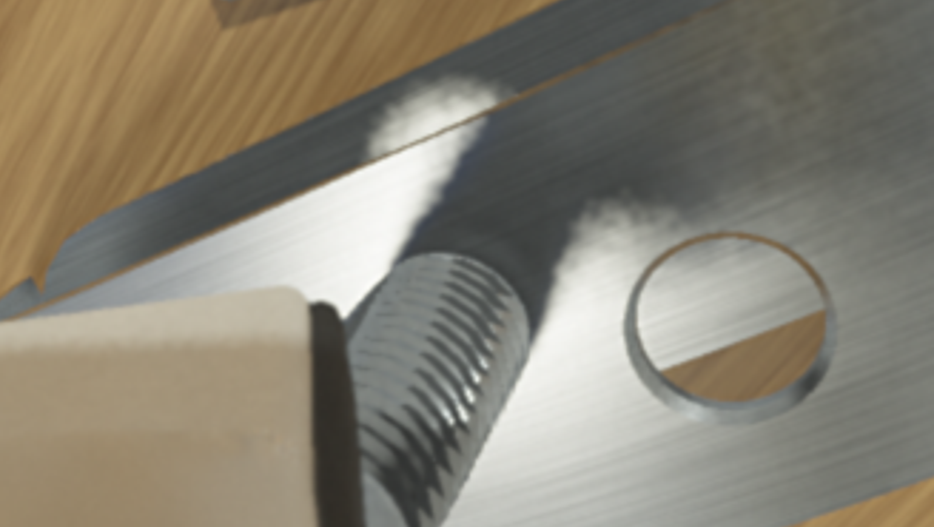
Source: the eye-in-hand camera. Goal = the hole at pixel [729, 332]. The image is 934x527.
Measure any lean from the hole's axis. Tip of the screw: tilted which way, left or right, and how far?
2° to the right

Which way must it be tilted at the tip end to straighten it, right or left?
left

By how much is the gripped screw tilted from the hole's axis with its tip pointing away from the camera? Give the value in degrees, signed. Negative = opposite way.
4

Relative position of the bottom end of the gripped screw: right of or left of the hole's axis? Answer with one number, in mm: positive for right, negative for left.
-23.8

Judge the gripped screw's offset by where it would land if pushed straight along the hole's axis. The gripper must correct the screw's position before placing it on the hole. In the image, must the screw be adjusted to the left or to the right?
To the right

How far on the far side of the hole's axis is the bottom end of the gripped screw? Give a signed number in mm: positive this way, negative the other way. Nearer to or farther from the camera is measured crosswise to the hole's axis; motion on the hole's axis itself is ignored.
8.1
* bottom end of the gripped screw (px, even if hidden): [447, 331]
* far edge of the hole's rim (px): [698, 410]
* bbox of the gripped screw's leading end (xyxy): [371, 256, 526, 403]
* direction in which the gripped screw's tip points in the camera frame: [0.36, -0.21, 0.91]
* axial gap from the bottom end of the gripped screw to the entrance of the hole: 1.8 mm
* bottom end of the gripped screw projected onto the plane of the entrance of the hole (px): [452, 323]
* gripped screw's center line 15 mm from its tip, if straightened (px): [400, 416]
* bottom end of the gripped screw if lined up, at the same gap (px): [728, 341]
